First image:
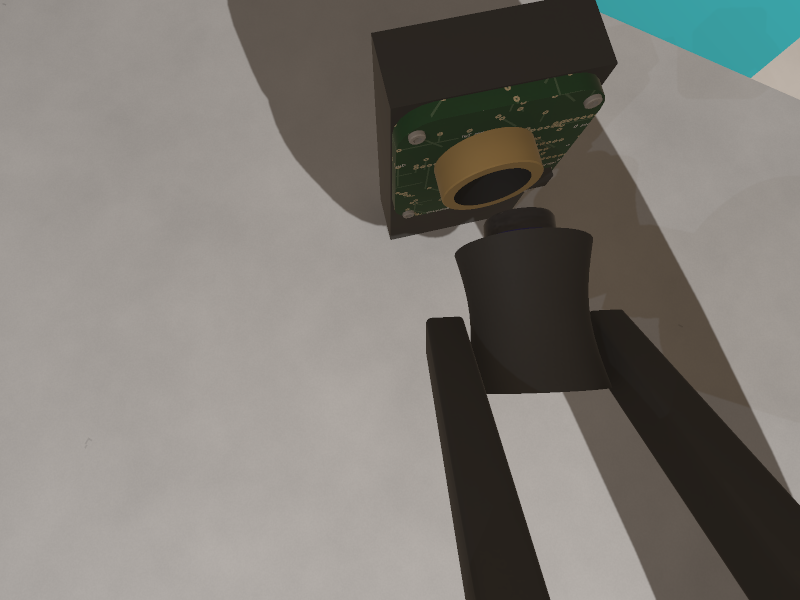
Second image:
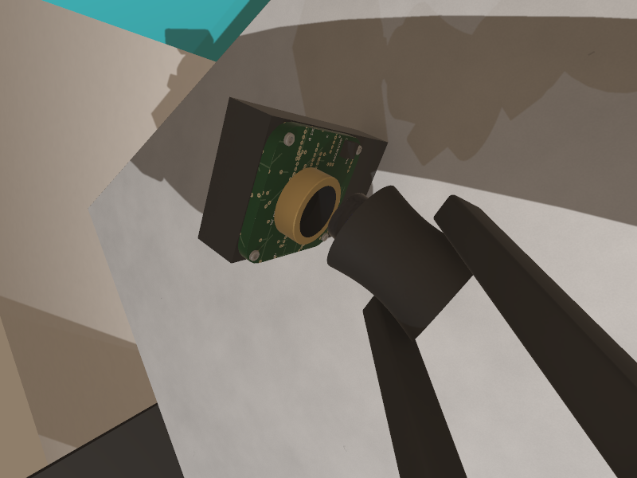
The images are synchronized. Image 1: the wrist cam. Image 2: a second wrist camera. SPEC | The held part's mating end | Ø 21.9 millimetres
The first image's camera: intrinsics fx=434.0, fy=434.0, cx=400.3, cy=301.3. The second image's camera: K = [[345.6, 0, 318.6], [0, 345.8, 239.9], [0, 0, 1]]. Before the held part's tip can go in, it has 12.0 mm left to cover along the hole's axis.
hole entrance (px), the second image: [318, 212]

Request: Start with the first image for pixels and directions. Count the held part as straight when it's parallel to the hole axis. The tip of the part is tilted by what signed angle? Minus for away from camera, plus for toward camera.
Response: -4°
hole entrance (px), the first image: [492, 188]
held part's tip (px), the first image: [518, 219]
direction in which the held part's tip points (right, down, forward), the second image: [-0.70, -0.62, 0.35]
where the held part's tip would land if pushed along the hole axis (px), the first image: [507, 184]
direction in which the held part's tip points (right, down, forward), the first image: [-0.05, -0.98, 0.17]
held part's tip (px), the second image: [345, 213]

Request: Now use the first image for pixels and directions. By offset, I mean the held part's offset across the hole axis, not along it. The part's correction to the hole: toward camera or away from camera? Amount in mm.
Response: Toward camera, 2 mm.
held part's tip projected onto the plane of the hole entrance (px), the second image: [322, 201]
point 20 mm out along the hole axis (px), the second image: [356, 233]
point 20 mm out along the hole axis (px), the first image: [509, 247]

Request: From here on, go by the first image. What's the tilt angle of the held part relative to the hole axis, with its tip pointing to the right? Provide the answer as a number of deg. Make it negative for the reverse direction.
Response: +10

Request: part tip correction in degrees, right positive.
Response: -10
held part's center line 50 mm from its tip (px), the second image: [444, 294]
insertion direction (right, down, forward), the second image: [-0.77, -0.47, 0.43]
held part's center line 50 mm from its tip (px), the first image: [534, 381]

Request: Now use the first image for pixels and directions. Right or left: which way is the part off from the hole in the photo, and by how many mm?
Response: Right, 5 mm

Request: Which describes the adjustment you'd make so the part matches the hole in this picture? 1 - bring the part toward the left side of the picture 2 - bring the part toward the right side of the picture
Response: 1

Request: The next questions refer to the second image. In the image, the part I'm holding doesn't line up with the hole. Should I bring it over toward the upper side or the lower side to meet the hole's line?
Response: lower
